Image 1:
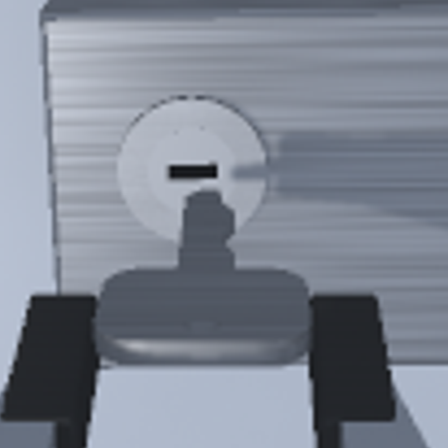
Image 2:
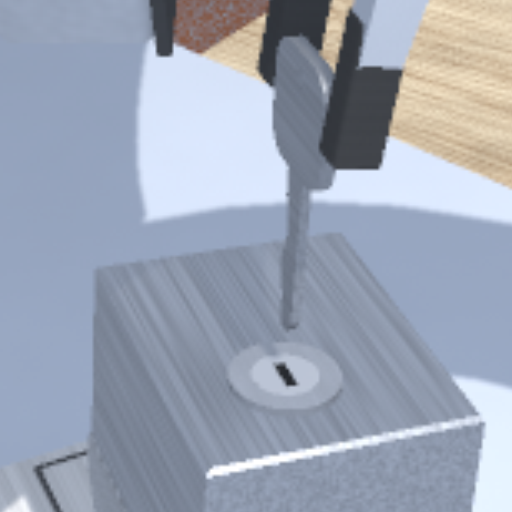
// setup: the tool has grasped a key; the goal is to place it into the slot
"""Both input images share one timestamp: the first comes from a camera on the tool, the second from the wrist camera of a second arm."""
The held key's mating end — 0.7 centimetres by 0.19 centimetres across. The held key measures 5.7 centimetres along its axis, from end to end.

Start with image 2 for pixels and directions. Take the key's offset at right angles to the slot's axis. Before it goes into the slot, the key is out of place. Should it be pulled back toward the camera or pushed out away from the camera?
Pulled back
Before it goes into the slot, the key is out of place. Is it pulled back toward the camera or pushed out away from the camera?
Pushed out
